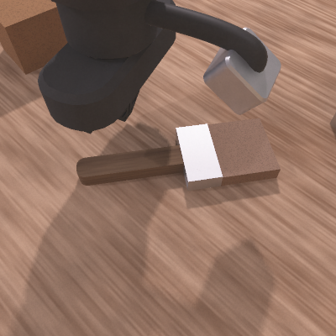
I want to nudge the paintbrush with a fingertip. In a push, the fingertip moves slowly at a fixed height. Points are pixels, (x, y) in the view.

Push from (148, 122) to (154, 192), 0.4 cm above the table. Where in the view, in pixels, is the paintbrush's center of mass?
(193, 156)

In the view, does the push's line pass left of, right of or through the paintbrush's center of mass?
Left of it

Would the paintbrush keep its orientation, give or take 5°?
No
